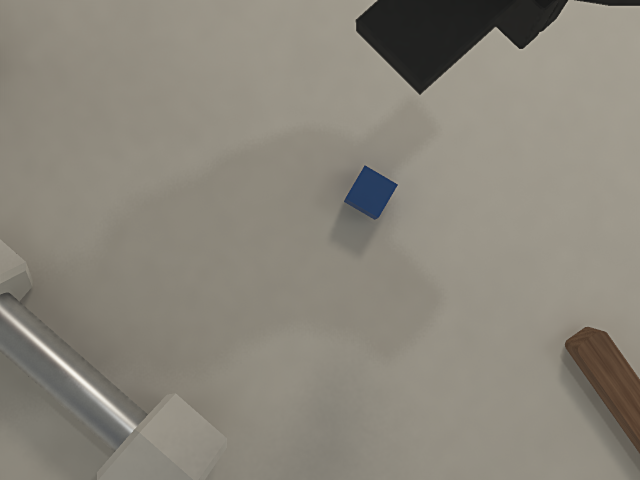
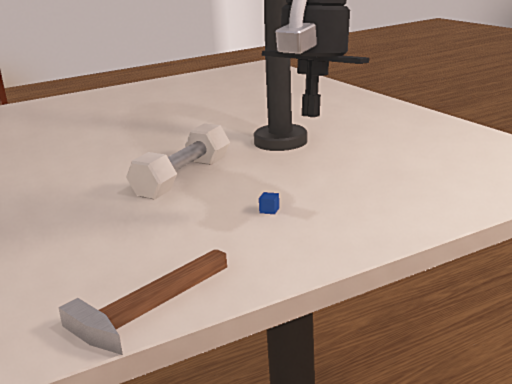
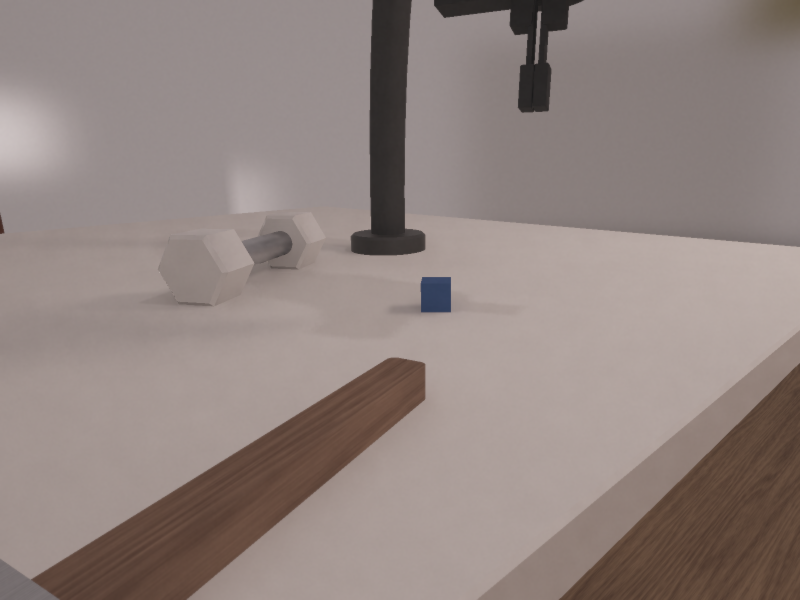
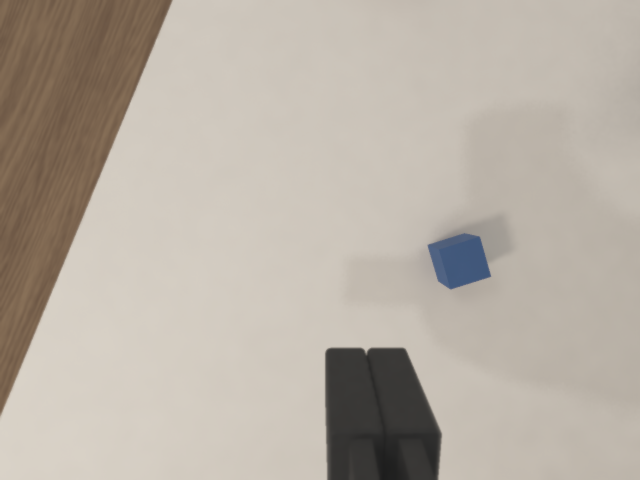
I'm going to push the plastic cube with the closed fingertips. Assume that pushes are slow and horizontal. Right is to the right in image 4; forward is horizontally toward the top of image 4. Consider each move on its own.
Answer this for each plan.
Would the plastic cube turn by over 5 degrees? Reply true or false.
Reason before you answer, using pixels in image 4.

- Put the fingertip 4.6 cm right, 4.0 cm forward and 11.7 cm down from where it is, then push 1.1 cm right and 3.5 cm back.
Center of mass: (457, 260)
Path: (430, 197) to (451, 267)
Looking along the push, its line passes 0.6 cm right of the center of mass.
Pushing on the right turns it counterclockwise.
Answer: true

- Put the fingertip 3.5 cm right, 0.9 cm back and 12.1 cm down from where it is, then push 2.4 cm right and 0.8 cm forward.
Center of mass: (457, 260)
Path: (404, 291) to (452, 276)
Looking along the push, its line passes 0.7 cm right of the center of mass.
Pushing on the right turns it counterclockwise.
Answer: true

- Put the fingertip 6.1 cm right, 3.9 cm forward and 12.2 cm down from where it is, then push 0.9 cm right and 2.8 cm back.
Center of mass: (457, 260)
Path: (457, 198) to (473, 252)
Looking along the push, its line passes 0.9 cm left of the center of mass.
Pushing on the left turns it clockwise.
Answer: true

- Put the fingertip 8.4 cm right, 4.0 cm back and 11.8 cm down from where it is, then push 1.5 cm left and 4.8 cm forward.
Center of mass: (457, 260)
Path: (500, 351) to (473, 258)
Looking along the push, its line passes 0.7 cm right of the center of mass.
Pushing on the right turns it counterclockwise.
Answer: true

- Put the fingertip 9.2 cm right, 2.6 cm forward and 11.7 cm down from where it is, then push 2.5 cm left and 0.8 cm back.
Center of mass: (457, 260)
Path: (521, 225) to (471, 241)
Looking along the push, its line passes 0.8 cm right of the center of mass.
Pushing on the right turns it counterclockwise.
Answer: true

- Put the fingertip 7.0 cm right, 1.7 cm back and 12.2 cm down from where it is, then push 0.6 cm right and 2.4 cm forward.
Center of mass: (457, 260)
Path: (470, 305) to (483, 260)
Looking along the push, its line passes 1.3 cm right of the center of mass.
Pushing on the right turns it counterclockwise.
Answer: true
